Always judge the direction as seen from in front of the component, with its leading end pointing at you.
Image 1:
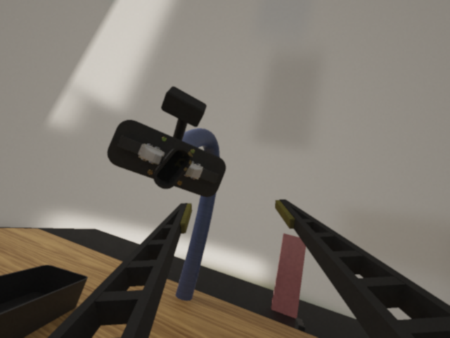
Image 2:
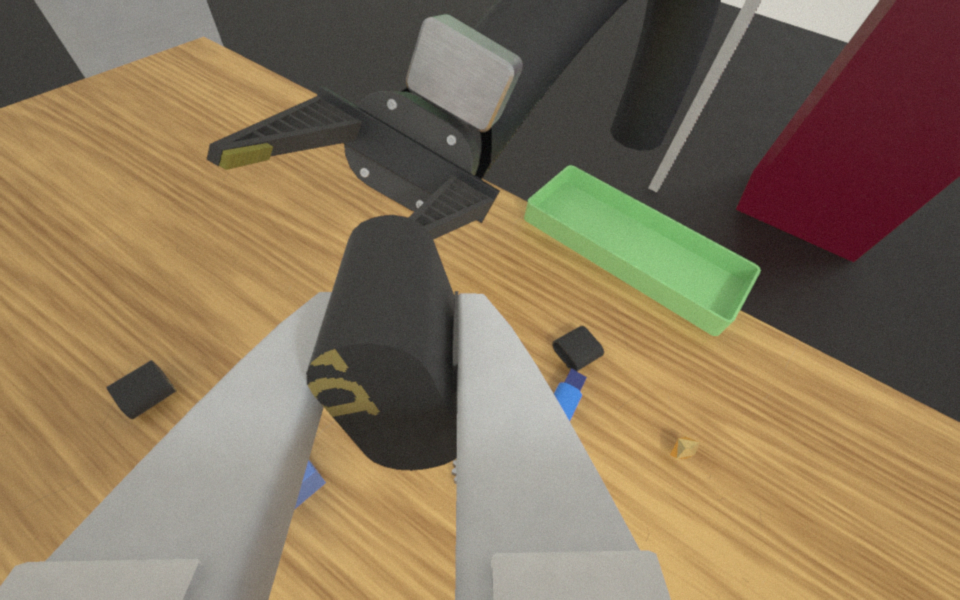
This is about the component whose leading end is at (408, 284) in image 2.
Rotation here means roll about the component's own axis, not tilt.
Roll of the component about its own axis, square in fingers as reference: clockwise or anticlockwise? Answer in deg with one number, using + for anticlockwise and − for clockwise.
-16
